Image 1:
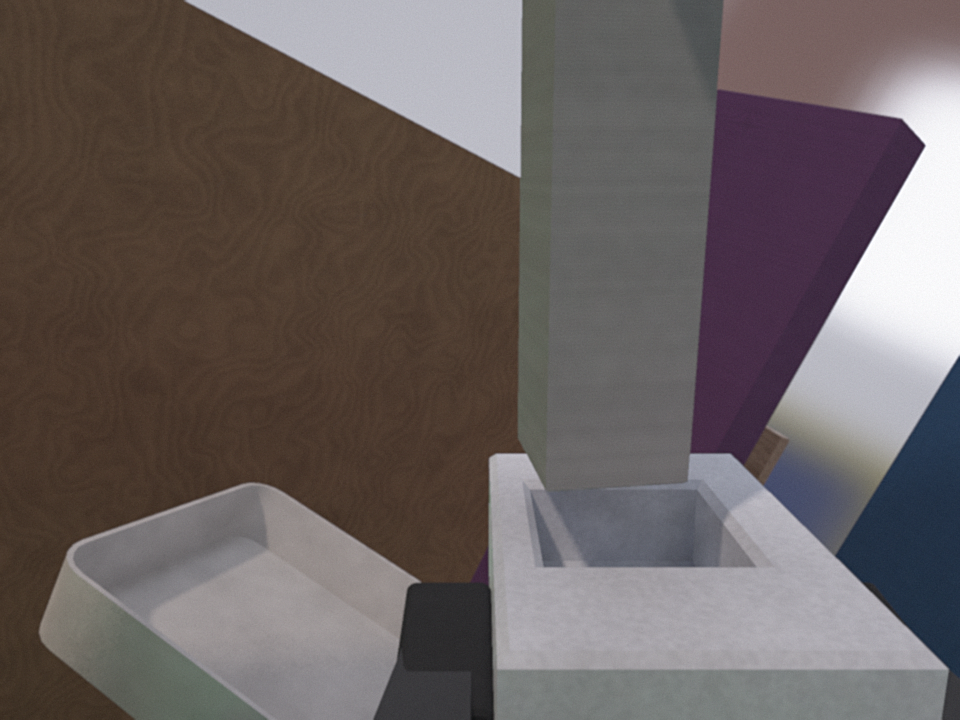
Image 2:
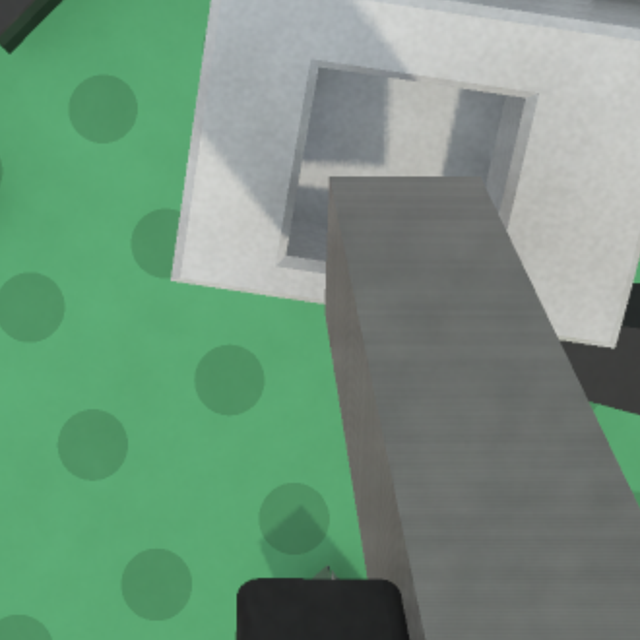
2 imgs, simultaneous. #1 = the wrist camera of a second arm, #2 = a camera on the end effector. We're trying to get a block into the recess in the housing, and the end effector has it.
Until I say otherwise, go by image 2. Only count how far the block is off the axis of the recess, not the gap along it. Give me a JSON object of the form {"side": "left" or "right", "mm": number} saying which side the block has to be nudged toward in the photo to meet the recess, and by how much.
{"side": "right", "mm": 1.5}
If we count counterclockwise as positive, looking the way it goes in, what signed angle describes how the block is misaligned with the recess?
8°
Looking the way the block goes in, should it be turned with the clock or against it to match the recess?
With it
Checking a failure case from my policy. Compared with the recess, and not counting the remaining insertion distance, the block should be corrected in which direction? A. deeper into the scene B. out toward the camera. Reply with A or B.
B
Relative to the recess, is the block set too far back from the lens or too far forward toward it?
Too far back from the lens, 4.1 mm.
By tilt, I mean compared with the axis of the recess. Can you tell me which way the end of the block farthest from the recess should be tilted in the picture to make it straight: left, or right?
Left
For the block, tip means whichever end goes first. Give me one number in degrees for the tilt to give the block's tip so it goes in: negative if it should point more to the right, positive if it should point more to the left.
-3°
